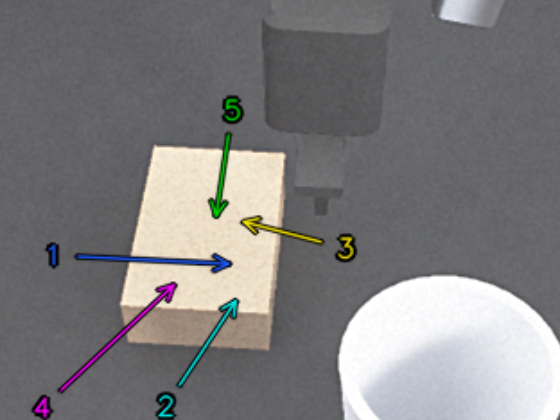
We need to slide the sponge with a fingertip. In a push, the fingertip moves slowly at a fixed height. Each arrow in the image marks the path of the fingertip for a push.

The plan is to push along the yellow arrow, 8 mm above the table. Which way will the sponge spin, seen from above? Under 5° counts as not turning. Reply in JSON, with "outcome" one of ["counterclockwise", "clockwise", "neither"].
{"outcome": "counterclockwise"}
